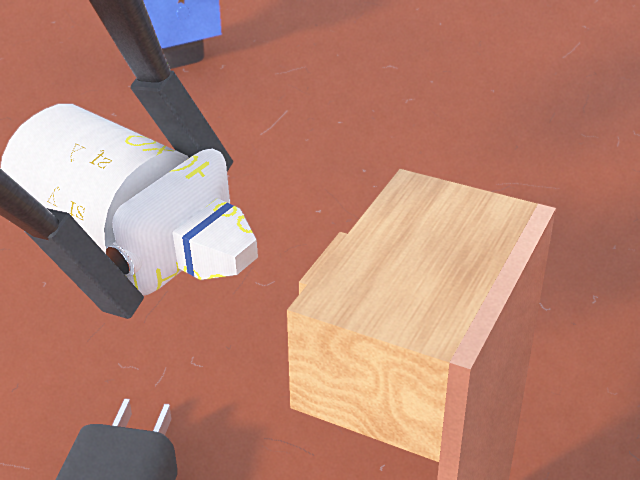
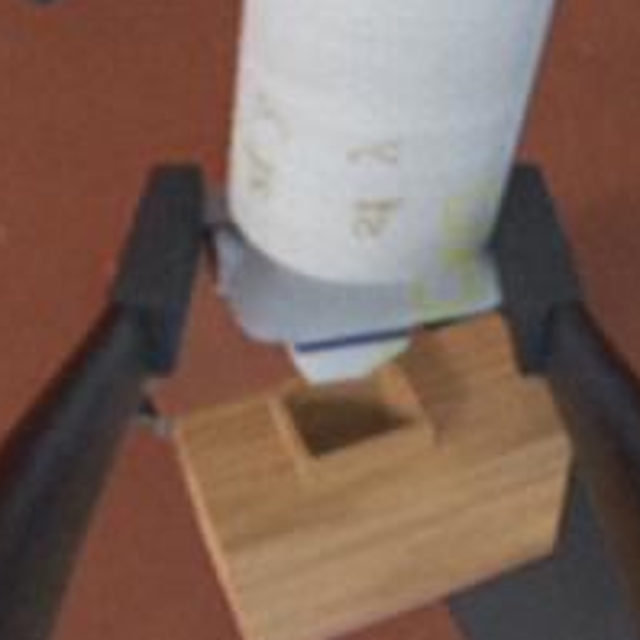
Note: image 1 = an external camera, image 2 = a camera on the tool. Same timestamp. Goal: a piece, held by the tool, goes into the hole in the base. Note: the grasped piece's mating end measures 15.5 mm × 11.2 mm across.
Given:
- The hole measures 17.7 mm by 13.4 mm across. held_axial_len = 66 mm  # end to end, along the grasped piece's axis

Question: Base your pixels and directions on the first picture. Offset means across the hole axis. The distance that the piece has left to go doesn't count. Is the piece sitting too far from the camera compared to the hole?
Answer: No

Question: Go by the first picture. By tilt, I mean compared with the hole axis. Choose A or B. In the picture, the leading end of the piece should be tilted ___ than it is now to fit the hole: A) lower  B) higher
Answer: B

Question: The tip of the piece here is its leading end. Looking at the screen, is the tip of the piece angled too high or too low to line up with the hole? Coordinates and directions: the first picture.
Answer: Too low

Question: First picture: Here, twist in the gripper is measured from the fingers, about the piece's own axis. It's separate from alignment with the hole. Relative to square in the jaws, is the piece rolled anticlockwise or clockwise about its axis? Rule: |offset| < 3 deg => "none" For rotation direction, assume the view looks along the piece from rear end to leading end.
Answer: Anticlockwise

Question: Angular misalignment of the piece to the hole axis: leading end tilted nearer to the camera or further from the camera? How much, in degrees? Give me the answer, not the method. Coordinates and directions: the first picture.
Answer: 7.1 deg nearer

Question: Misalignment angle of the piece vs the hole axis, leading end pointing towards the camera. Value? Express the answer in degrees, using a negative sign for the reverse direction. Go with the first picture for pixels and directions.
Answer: +7.1
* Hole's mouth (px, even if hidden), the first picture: (320, 284)
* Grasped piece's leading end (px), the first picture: (246, 257)
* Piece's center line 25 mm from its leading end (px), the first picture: (166, 217)
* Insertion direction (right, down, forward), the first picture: [0.90, 0.26, -0.36]
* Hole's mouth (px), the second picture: (349, 409)
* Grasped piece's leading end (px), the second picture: (332, 365)
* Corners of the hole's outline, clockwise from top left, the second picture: (280, 395), (385, 360), (420, 421), (310, 460)
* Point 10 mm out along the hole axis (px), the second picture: (346, 366)
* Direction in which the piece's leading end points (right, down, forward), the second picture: [-0.13, 0.76, 0.64]
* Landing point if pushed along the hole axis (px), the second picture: (338, 438)
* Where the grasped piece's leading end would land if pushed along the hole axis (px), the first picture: (313, 277)
